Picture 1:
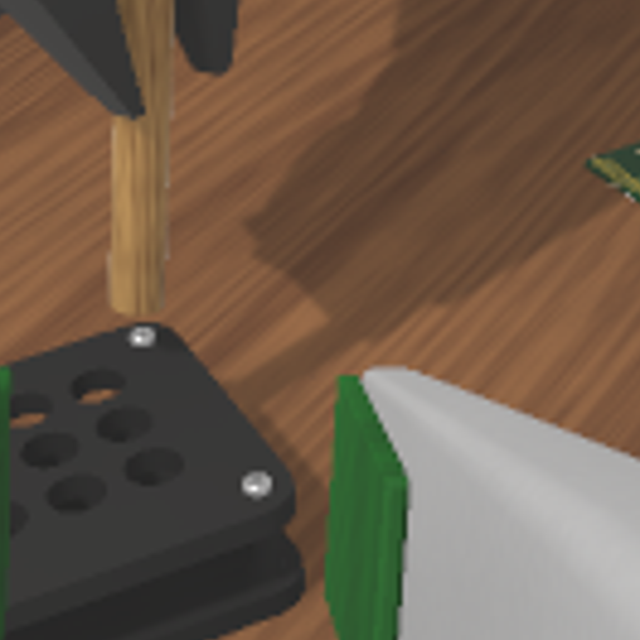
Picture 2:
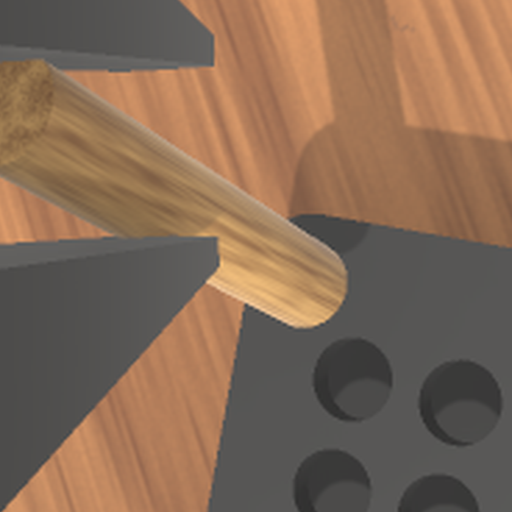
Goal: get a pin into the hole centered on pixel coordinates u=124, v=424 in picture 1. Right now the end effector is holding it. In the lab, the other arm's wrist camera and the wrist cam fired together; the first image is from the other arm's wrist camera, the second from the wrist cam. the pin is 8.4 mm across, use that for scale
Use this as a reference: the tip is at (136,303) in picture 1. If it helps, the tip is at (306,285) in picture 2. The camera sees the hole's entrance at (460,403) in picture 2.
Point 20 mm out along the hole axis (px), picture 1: (104,312)
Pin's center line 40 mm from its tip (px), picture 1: (143,55)
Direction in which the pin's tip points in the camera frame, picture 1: [-0.02, 0.91, 0.42]
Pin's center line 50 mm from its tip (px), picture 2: (33,126)
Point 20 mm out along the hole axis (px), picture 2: (395,413)
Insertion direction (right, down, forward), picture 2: [0.41, 0.09, 0.91]
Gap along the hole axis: 10 mm
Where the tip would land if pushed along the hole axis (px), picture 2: (344,287)
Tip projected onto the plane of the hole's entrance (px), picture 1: (145,358)
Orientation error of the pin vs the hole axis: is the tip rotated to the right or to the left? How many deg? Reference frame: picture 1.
Left, 9.7°
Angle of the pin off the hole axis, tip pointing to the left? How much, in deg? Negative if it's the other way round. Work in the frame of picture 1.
9.7
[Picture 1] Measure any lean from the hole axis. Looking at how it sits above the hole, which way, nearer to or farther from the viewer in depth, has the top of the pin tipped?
Away from the viewer
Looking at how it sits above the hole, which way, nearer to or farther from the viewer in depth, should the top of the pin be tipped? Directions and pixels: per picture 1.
Toward the viewer
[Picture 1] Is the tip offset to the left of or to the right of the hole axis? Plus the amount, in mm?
Right, 5 mm
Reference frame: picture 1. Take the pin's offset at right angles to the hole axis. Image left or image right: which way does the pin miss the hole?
Image right
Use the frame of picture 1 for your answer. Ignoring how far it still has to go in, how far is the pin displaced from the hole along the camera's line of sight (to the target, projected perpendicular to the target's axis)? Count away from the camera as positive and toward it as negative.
+16 mm
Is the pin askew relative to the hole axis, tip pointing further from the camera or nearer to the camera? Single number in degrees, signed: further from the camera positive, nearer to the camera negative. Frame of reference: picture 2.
0.0
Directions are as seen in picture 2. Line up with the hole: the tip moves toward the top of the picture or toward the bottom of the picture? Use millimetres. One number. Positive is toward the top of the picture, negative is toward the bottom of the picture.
-12
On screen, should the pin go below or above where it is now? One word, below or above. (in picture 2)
below
